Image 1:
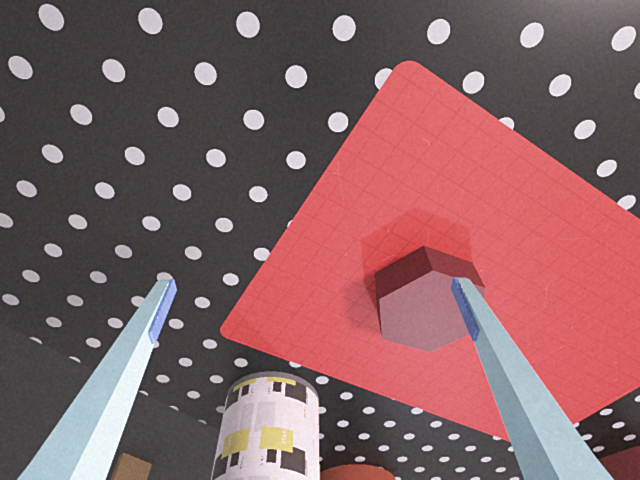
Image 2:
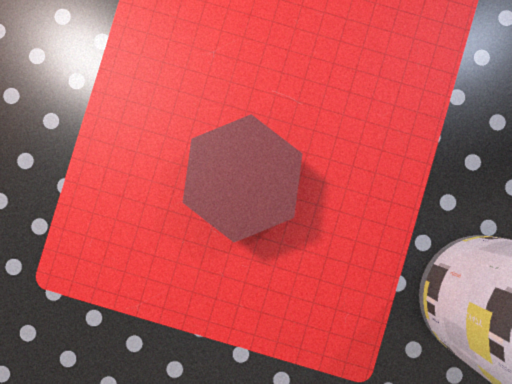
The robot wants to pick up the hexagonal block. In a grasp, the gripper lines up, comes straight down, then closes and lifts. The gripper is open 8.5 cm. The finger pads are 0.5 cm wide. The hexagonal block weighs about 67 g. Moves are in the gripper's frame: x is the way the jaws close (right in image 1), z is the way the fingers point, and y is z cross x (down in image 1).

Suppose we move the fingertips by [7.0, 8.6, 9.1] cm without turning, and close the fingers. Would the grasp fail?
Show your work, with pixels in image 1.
Open fingertips: [359, 290] and [496, 289]
Their height above the table: 0.9 cm
Way in: clear.
The fingers overlap it by 1.4 cm from their tips.
Width at the pads: 6.1 cm
Once gripped, the pads press on it about 5° from head-on.
Weight: about 67 g
Center of mass: [426, 301], 0.8 cm horizontally from the middle of where it's gripped
The pads can hold that.
Answer: No.

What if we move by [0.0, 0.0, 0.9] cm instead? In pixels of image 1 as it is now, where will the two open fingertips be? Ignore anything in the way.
[183, 266] and [444, 264]
